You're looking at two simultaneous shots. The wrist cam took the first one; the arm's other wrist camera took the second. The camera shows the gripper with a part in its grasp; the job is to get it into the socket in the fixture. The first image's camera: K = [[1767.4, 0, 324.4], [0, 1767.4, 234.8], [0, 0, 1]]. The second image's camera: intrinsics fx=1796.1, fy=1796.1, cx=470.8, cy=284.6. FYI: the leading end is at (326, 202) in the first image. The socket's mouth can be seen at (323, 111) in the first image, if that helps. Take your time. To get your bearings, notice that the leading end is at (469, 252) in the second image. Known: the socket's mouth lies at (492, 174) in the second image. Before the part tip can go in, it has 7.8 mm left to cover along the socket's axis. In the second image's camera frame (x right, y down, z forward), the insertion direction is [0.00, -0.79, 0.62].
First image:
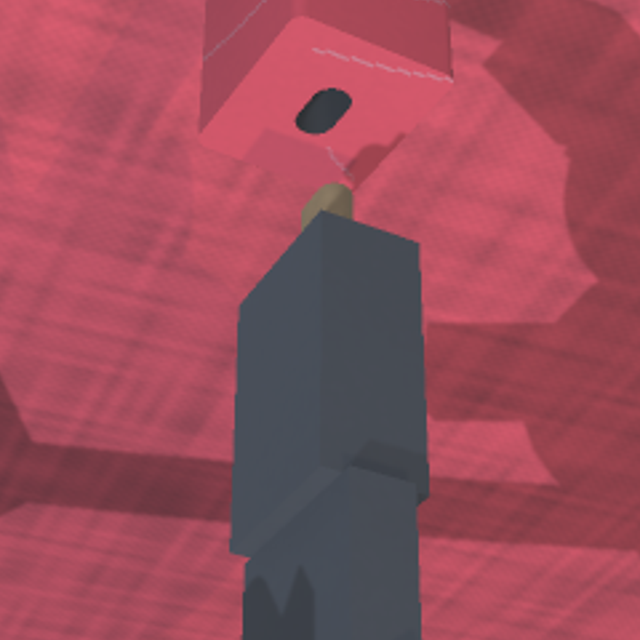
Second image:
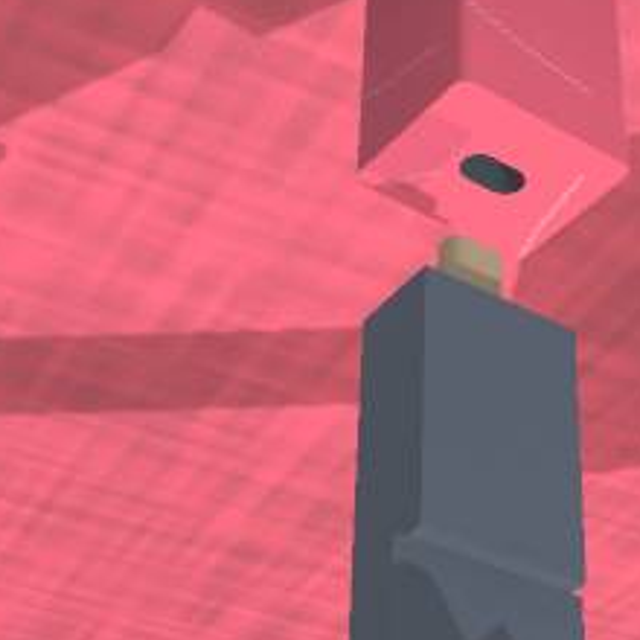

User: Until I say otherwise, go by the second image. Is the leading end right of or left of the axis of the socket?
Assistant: Left
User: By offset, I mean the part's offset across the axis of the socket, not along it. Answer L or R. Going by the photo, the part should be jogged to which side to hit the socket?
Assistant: R
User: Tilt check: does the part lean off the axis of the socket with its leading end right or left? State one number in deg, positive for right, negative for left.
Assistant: 0
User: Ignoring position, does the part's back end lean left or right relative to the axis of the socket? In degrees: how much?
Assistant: 0 deg
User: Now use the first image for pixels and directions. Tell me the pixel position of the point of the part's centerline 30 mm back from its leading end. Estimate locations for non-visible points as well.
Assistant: (327, 551)
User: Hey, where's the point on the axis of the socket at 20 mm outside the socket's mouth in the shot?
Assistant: (323, 317)
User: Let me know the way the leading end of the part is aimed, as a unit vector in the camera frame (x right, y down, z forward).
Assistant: [0.00, -0.79, 0.62]
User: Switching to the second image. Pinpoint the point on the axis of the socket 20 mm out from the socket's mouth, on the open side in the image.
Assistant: (494, 383)
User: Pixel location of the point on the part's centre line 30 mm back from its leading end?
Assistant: (469, 606)
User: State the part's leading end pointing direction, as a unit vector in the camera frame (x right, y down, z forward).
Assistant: [0.00, -0.79, 0.62]
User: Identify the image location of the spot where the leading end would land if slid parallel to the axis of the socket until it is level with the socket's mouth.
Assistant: (469, 174)
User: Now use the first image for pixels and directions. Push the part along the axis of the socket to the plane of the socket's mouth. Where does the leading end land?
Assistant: (326, 126)
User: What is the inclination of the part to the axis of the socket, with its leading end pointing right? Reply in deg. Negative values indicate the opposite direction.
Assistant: 0
